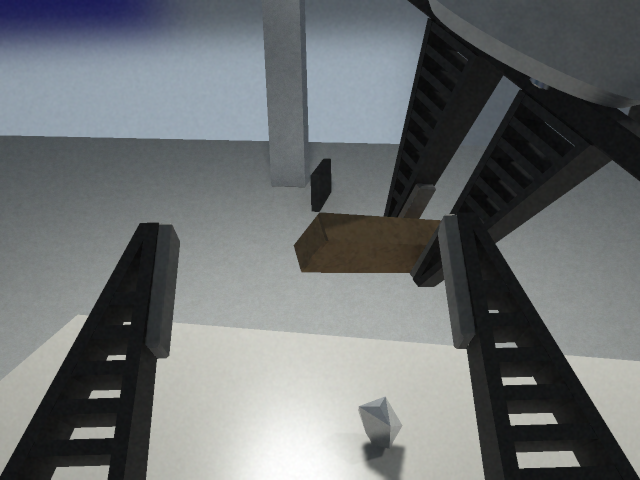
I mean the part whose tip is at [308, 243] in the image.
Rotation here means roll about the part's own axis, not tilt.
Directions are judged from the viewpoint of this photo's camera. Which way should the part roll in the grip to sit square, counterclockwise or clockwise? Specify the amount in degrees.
17° counterclockwise
